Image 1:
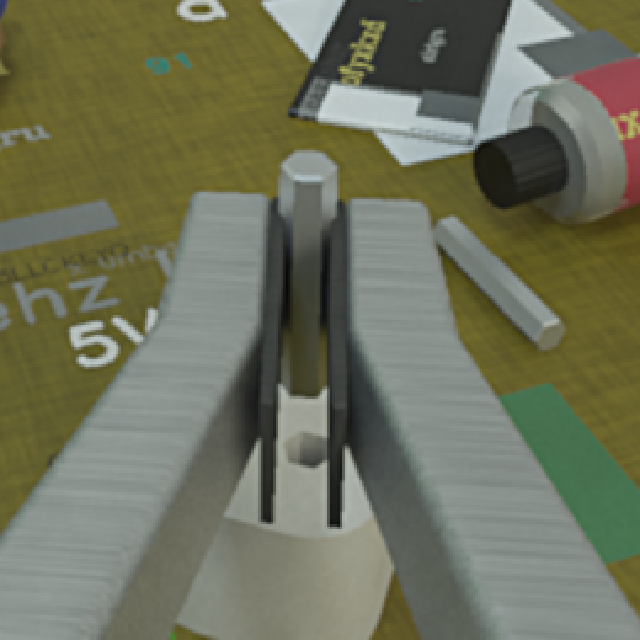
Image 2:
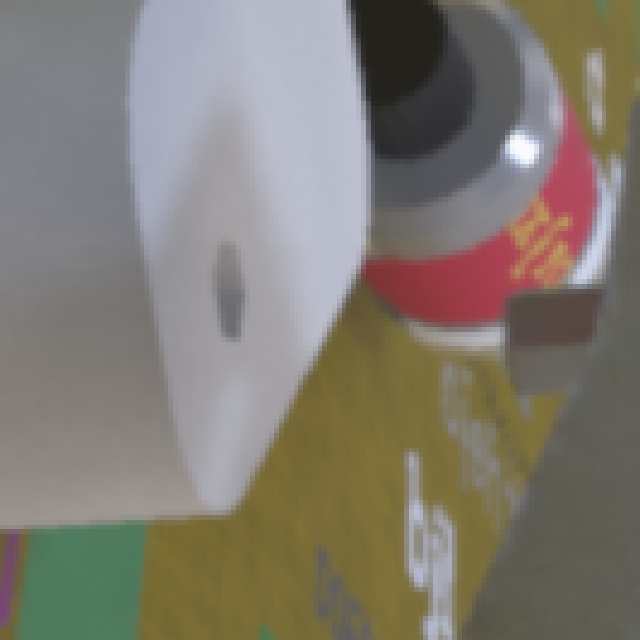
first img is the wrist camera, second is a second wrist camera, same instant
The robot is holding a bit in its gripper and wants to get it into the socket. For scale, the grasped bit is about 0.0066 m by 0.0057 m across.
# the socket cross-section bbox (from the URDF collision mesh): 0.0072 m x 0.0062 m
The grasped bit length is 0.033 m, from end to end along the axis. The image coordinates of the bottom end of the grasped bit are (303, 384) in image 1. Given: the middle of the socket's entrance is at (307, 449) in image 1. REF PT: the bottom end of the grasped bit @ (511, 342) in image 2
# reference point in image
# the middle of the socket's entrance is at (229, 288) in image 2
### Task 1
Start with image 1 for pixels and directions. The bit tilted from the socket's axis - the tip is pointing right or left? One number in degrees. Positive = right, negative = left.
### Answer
0

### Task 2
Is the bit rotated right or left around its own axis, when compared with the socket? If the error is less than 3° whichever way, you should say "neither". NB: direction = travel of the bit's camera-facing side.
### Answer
Right

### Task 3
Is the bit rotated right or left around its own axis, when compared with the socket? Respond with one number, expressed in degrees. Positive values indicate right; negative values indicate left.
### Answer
15
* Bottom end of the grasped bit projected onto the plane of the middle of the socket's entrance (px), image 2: (199, 368)
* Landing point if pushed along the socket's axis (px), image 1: (301, 498)

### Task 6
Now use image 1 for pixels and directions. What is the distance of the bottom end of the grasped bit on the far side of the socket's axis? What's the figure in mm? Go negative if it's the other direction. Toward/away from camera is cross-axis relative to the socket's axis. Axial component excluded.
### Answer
-8.7

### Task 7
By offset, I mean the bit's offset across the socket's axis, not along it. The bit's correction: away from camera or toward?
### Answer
Away from the camera.
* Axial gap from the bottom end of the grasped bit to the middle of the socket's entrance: 19.1 mm
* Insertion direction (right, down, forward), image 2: [-0.98, 0.12, 0.18]
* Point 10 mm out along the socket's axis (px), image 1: (308, 392)
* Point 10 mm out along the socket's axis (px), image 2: (384, 274)

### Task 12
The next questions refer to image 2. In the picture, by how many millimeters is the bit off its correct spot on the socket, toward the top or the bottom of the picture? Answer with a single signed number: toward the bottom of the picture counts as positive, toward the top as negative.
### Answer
+4.6 mm
